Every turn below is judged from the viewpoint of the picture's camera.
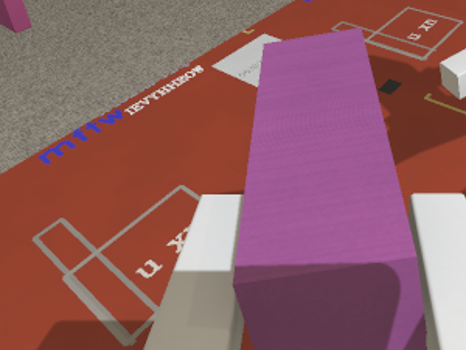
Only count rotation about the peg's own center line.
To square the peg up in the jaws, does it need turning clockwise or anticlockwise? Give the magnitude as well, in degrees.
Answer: Clockwise, 9°
